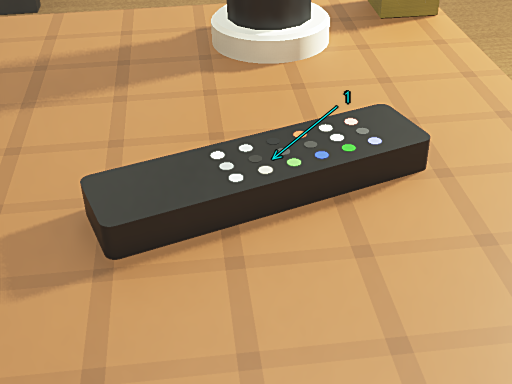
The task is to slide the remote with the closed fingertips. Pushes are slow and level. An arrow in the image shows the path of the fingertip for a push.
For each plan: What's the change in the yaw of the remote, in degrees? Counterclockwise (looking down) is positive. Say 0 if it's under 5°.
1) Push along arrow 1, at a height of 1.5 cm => -13
